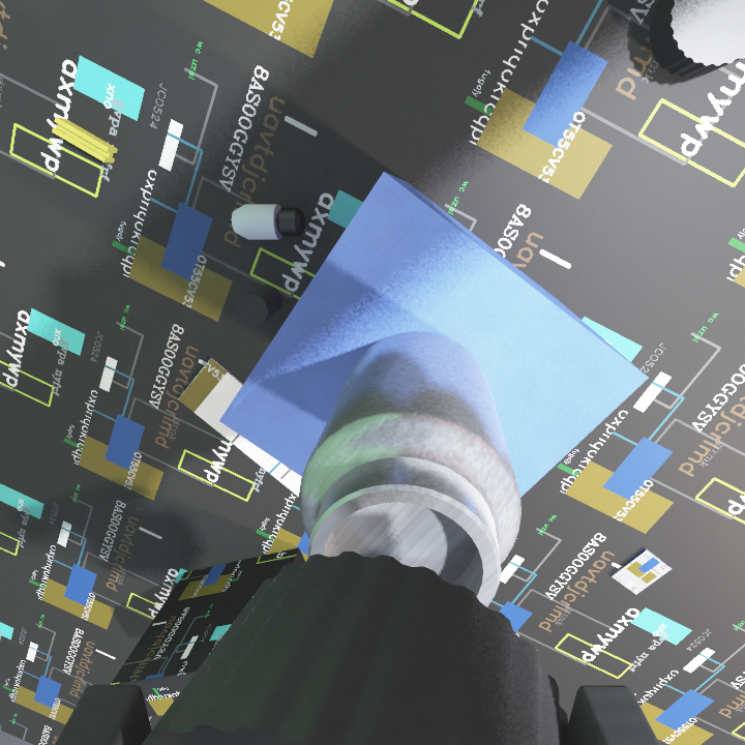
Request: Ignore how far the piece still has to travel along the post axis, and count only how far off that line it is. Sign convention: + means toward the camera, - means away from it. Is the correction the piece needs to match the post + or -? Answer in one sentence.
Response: The correction is -.
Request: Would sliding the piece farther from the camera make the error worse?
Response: No
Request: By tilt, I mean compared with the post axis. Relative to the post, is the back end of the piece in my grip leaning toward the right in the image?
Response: No
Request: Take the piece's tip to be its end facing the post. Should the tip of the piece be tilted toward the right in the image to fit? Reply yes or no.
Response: no
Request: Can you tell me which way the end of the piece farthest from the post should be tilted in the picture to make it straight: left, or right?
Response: Right
